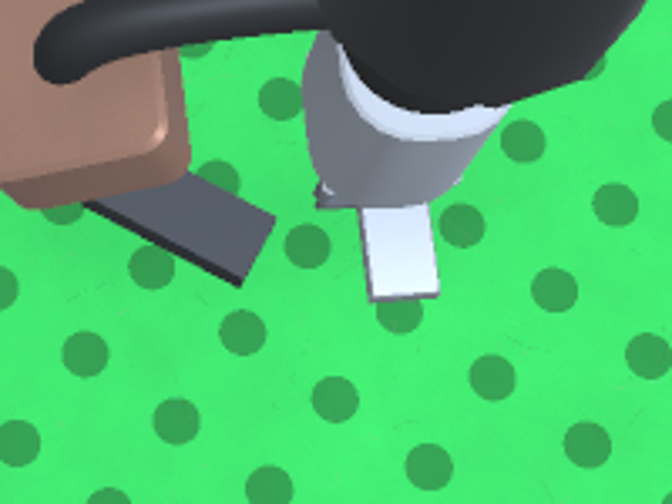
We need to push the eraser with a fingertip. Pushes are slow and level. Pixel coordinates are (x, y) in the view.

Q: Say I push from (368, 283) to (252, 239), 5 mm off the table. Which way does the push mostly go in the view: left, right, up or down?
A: left

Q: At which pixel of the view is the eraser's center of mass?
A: (178, 211)

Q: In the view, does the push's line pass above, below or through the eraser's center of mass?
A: Through it

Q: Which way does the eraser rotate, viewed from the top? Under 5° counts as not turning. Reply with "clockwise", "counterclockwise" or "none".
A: none
